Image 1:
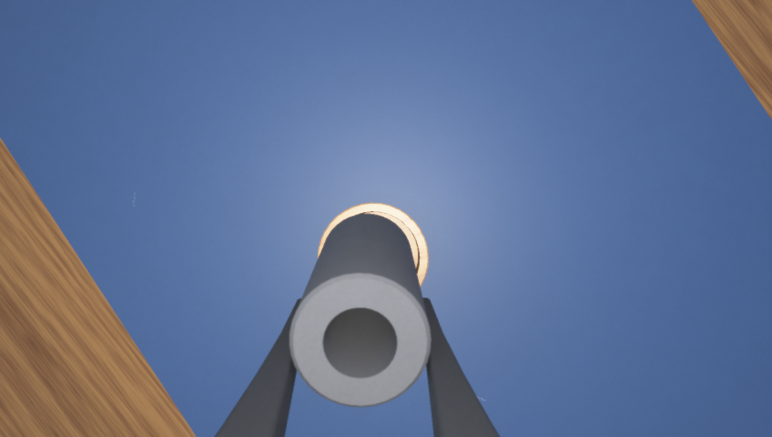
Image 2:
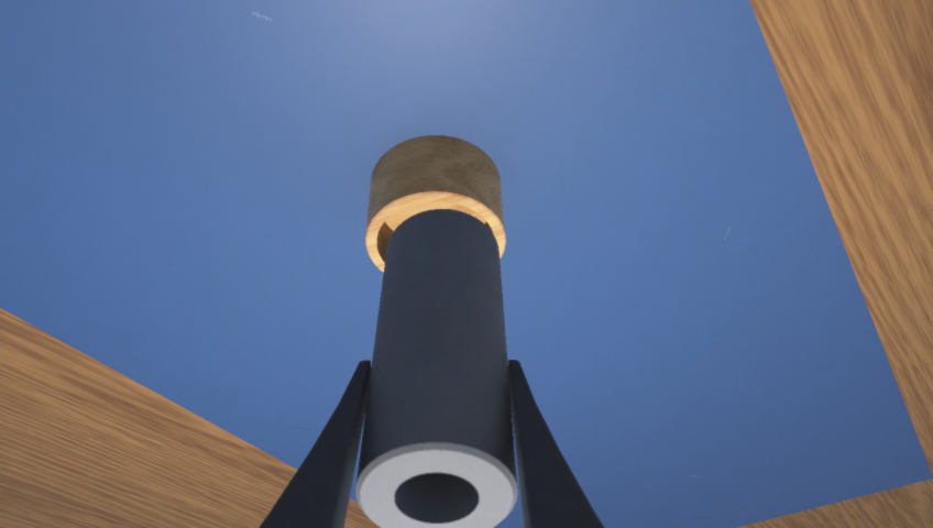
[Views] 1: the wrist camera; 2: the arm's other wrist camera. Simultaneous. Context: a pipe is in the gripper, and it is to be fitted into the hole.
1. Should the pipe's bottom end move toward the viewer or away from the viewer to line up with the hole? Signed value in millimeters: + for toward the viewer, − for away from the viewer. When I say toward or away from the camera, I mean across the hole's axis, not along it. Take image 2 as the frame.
0
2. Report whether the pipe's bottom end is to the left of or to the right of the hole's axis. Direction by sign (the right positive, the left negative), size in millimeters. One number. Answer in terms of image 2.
+2
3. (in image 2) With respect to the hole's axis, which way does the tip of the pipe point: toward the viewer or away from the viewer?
Away
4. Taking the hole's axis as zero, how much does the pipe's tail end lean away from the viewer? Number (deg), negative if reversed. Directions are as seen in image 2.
-10
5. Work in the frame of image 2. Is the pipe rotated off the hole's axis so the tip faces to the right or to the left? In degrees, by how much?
Right, 1°
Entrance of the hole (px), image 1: (373, 258)
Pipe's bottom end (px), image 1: (367, 257)
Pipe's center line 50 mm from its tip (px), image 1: (363, 307)
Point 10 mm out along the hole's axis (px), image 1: (372, 260)
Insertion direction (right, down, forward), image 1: [0.01, 0.00, 1.00]
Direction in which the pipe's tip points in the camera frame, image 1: [-0.01, -0.18, 0.98]
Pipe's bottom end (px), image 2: (443, 256)
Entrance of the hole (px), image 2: (435, 244)
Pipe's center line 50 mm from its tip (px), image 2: (439, 401)
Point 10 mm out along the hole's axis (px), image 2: (435, 273)
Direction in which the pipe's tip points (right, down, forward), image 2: [-0.01, -0.61, 0.79]
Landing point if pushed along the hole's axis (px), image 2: (442, 245)
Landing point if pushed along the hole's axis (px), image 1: (367, 257)
